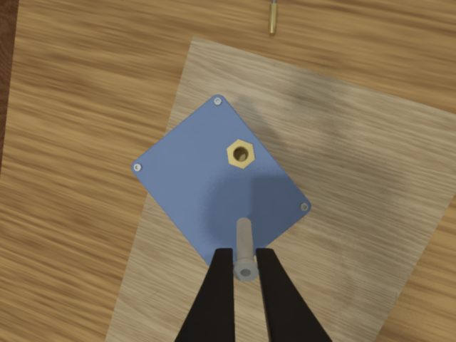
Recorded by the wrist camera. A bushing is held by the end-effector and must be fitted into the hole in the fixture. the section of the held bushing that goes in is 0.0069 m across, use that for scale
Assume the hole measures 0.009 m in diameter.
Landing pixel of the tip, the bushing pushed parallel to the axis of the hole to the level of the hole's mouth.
[240, 209]
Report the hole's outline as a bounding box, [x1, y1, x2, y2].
[233, 147, 247, 160]
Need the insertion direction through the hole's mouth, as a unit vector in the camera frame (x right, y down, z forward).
[0.02, 0.00, 1.00]
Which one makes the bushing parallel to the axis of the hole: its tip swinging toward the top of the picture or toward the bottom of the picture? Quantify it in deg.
Down, 23°
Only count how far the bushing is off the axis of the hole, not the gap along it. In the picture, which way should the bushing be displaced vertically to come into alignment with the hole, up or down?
Up
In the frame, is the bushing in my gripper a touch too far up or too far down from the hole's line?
down
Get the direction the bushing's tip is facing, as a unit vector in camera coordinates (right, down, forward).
[0.05, -0.39, 0.92]
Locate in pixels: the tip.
[243, 223]
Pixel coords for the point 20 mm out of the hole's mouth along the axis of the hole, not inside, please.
[242, 151]
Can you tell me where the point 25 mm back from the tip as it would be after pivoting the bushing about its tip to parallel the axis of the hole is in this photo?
[248, 241]
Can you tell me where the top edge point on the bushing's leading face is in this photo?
[243, 217]
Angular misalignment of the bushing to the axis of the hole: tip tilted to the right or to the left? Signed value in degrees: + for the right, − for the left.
2
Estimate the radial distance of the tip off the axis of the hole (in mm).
36.4 mm
